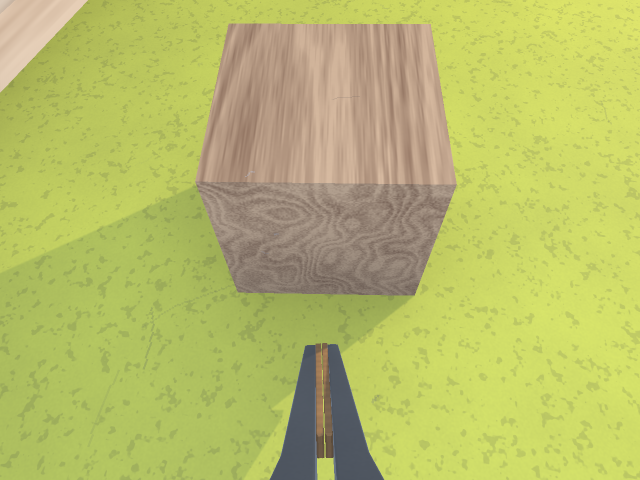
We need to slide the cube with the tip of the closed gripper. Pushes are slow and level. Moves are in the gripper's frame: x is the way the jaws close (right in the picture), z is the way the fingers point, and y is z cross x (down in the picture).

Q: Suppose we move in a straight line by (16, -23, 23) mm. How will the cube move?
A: It slides, and turns counterclockwise by about 15° (seen from above).

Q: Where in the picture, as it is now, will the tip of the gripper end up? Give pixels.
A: (373, 241)

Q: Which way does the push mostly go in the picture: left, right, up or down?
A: up
